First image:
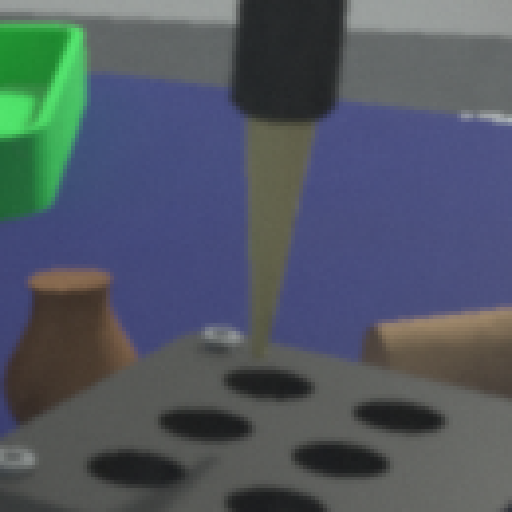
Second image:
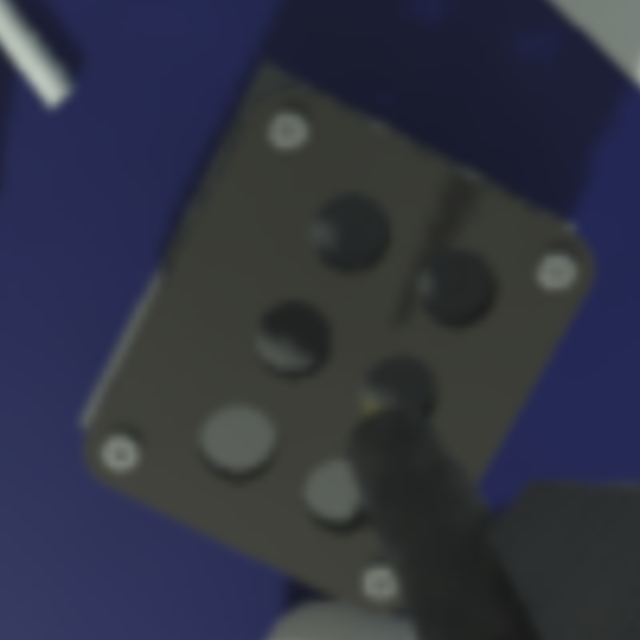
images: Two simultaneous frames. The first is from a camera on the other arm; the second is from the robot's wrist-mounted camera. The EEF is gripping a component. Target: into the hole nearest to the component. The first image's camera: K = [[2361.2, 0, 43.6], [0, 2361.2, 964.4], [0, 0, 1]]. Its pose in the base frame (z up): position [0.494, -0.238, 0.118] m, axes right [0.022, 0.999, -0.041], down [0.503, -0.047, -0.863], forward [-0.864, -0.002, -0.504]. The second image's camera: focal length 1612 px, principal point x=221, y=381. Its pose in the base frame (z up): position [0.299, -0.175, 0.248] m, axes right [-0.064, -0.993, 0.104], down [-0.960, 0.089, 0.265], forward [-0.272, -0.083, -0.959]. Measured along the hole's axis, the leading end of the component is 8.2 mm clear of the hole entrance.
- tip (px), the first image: x=258, y=358
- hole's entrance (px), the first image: x=205, y=424
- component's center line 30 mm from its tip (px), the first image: x=285, y=77
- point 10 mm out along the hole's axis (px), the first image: x=214, y=337
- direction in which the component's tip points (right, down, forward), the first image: [-0.04, 0.82, 0.57]
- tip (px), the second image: x=369, y=405
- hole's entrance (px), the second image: x=400, y=394
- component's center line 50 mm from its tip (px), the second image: x=420, y=502
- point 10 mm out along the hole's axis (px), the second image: x=408, y=411
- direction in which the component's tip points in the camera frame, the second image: [-0.02, -0.19, 0.98]
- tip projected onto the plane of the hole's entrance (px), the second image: x=363, y=391
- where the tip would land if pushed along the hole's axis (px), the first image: x=250, y=429

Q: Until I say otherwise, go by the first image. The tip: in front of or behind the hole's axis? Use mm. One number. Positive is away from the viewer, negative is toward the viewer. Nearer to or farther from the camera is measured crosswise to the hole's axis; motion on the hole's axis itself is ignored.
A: -0.1

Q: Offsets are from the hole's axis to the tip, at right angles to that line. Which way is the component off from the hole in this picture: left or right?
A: right

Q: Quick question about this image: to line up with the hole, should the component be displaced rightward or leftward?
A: It should be displaced leftward.

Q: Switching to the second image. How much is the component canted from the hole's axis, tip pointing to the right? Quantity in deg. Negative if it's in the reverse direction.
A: -1

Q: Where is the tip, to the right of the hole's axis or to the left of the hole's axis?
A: left
